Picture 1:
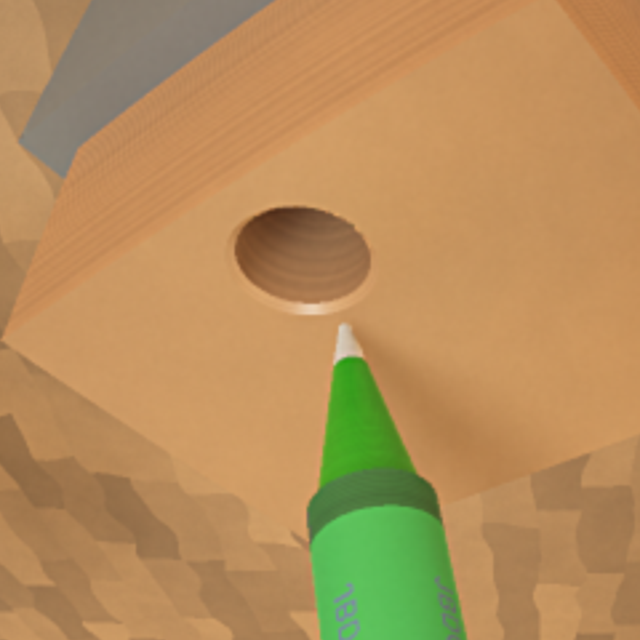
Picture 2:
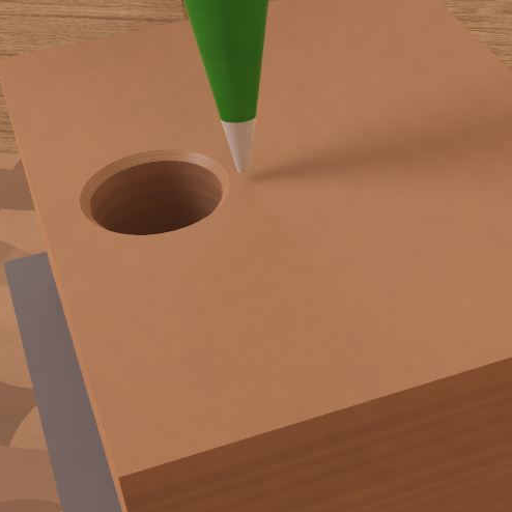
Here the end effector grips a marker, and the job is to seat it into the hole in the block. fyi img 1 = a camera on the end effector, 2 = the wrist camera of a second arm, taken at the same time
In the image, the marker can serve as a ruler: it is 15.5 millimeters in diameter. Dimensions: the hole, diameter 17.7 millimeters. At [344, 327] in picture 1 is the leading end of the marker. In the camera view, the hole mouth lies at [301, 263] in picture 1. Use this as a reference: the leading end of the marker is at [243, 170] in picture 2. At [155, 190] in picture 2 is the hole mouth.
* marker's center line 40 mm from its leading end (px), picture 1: [384, 583]
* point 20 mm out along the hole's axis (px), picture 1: [280, 386]
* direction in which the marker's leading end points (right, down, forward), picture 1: [-0.19, -0.75, 0.64]
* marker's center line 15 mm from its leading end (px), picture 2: [232, 59]
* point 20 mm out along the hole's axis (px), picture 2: [129, 53]
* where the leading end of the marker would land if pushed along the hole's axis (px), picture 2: [244, 179]
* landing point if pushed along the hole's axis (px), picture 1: [345, 320]
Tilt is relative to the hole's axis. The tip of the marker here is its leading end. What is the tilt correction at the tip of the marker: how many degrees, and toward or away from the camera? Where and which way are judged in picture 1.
6° toward the camera
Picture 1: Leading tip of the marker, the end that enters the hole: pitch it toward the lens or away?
Toward the lens
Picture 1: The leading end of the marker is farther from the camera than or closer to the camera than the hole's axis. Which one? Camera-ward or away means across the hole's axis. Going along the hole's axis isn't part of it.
farther
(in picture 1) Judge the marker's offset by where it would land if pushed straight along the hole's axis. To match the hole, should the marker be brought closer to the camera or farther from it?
Closer
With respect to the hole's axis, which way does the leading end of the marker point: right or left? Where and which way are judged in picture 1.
left
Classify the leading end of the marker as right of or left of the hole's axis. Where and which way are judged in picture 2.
right
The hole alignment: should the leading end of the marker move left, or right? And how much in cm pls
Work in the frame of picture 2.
left, 1.19 cm
